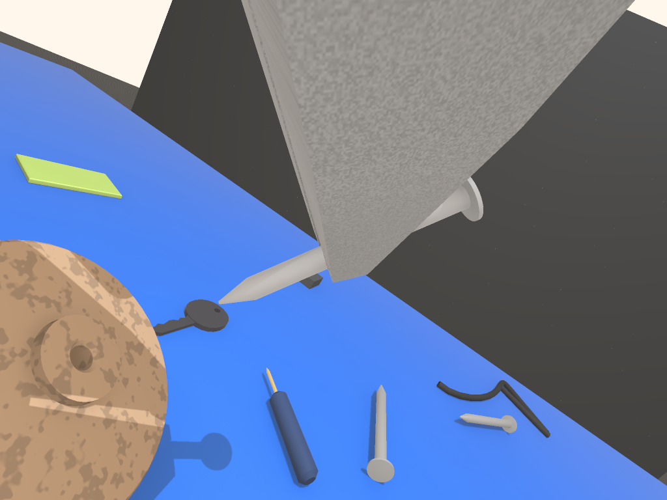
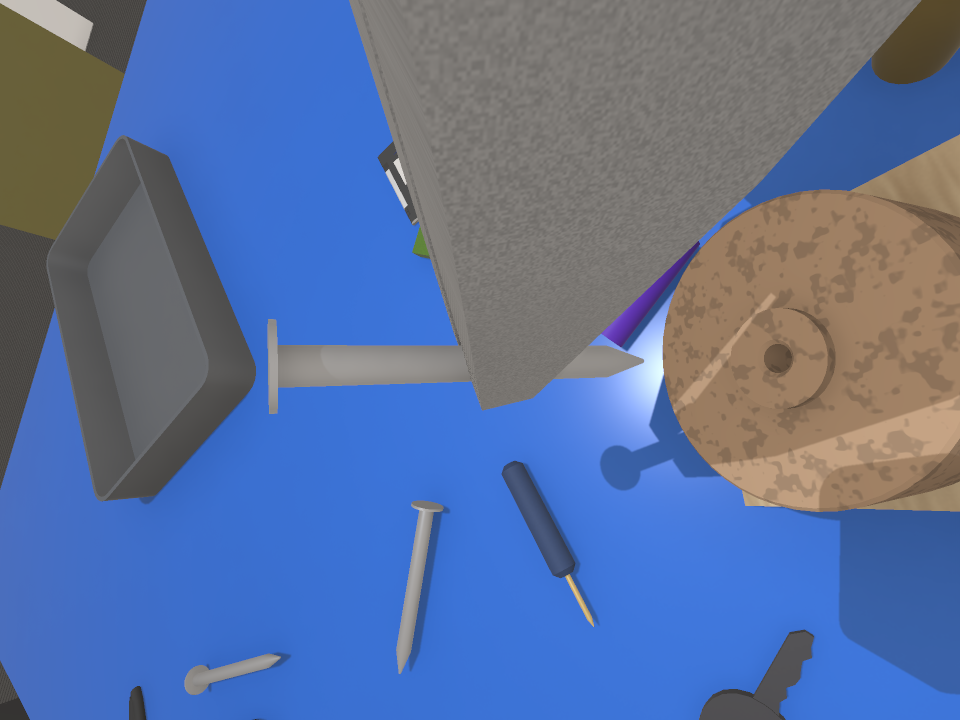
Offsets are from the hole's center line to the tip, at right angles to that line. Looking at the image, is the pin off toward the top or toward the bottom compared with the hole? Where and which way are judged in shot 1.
It's off toward the bottom of the image.

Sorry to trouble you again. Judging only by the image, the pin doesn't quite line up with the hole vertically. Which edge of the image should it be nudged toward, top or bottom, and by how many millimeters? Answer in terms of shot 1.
Top, 1.1 mm

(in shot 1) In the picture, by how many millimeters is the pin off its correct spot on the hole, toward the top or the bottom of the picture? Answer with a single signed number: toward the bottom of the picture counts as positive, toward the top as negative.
+1.1 mm
